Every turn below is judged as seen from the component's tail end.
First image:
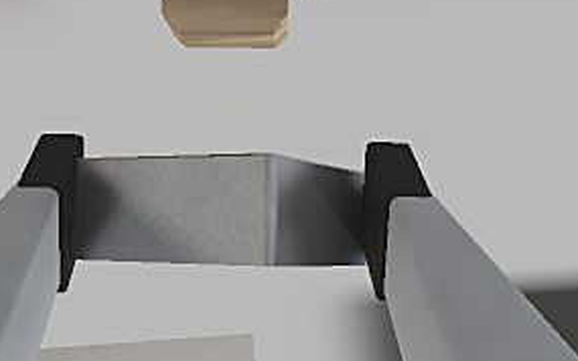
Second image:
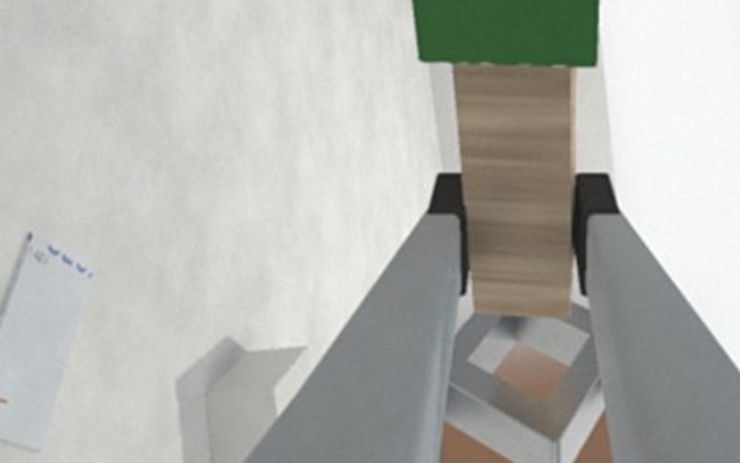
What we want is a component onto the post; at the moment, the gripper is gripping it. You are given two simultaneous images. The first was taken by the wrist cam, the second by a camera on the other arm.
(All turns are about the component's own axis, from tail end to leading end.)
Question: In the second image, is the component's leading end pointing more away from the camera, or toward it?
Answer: toward

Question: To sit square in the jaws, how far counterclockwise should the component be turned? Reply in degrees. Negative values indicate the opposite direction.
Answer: -30

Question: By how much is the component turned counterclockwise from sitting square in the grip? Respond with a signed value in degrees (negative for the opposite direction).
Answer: +30
